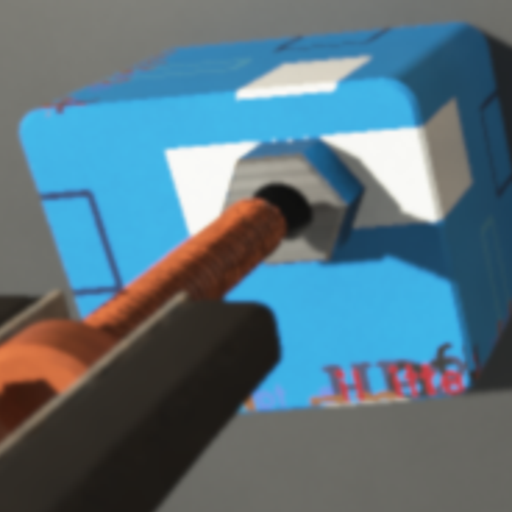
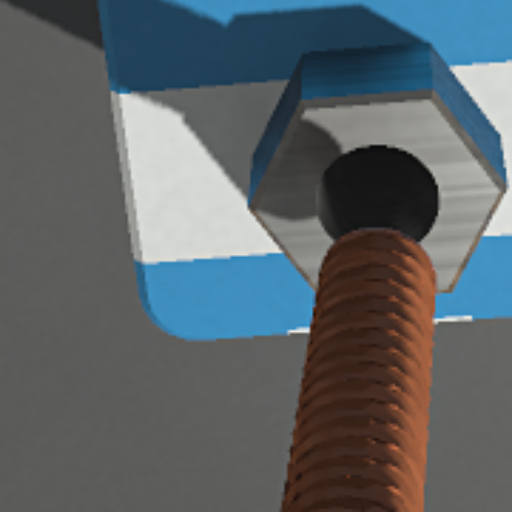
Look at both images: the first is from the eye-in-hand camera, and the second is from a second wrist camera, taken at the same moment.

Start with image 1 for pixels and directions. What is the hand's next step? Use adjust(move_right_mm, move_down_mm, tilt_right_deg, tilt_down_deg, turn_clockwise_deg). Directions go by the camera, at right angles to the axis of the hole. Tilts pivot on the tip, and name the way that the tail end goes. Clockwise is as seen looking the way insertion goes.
adjust(-0.1, 0.7, -4, 3, 0)
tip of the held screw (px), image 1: (256, 226)
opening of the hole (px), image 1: (281, 211)
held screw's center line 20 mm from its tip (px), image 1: (178, 291)
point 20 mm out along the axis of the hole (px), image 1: (197, 283)
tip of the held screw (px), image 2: (377, 275)
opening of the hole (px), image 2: (377, 201)
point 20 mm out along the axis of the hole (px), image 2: (383, 419)
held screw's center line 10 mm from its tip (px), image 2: (364, 398)
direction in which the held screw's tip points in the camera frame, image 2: [0.10, -0.36, 0.93]
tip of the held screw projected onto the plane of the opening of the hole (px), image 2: (376, 213)
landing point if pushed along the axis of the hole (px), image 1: (281, 205)
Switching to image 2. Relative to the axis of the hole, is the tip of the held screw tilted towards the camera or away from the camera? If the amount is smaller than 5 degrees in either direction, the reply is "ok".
ok
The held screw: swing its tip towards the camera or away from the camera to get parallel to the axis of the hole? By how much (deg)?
3 degrees away
